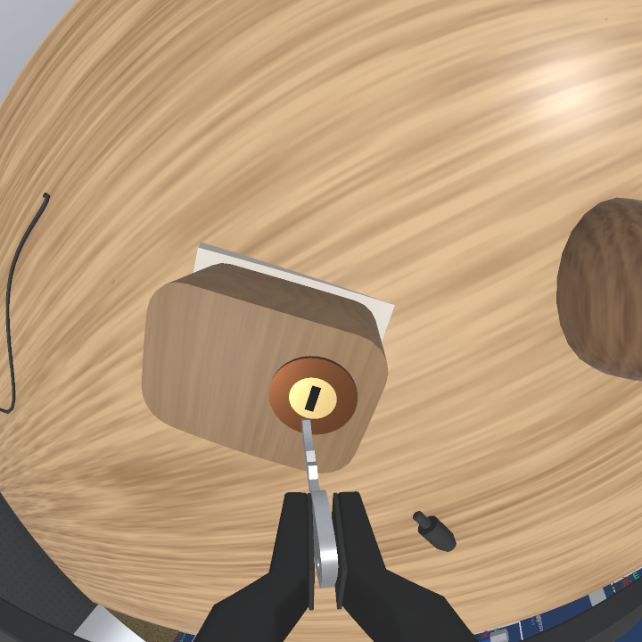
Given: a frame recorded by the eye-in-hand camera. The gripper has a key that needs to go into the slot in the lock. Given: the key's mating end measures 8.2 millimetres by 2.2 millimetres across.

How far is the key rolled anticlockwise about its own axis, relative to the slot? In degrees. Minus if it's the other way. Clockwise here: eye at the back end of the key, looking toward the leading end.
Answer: 15

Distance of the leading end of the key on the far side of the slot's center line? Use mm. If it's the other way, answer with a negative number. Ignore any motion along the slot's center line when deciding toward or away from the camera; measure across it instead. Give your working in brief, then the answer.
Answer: Leading end at (305, 420), slot at (312, 398)
Gap along the axis ≈ 4.2 mm
Pushed straight in, it lands at (306, 413)
Its miss has a component of 15.3 px further from the camera
Scale that way ≈ 2.79 px/mm
Offset = 15.3 / 2.79 = 5.5 mm
Final answer: 5.5

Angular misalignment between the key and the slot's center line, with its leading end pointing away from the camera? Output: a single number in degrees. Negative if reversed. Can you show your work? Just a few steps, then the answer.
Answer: If it were straight, the key would be seen about 35° from end-on
It's seen about 49° from end-on
Its back end leans 49 - 35 = 14° further from the camera, so its leading end points nearer to the camera
Final answer: -14

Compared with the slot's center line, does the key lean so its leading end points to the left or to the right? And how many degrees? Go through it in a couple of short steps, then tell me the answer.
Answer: Leading end at (305, 420)
30 mm back along its center line: (318, 512)
If it were straight, that would be at (290, 494)
The difference has a component of 31.7 px to the right
At about 4.39 px/mm, that's 31.7 / 4.39 = 7.2 mm
Its back end leans asin(7.2 / 30) = 14° that way, so its leading end points to the left
Final answer: 14° left
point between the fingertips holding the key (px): (321, 515)
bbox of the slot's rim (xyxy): [304, 385, 321, 411]
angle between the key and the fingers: 20°
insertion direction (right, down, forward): [0.08, -0.29, 0.95]
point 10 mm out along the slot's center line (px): (309, 417)
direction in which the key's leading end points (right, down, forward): [-0.12, -0.52, 0.84]
